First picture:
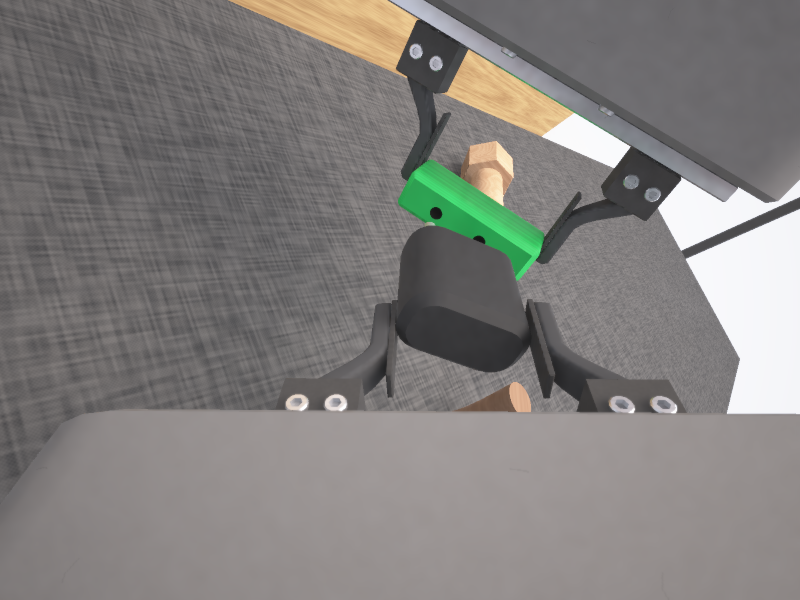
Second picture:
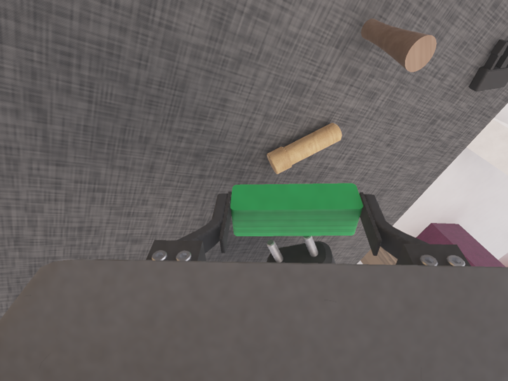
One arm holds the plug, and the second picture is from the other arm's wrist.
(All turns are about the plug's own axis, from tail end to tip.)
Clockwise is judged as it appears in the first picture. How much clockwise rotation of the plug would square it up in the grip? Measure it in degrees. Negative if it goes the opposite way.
-25.6

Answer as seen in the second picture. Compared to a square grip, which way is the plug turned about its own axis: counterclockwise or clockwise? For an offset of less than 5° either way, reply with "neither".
Counterclockwise
